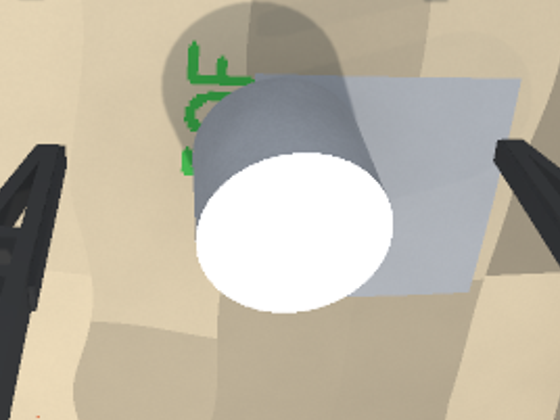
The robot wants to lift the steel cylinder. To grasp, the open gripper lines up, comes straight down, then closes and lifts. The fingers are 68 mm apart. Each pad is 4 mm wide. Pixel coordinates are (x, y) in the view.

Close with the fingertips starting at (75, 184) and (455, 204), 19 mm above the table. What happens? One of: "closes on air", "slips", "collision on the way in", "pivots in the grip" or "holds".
holds
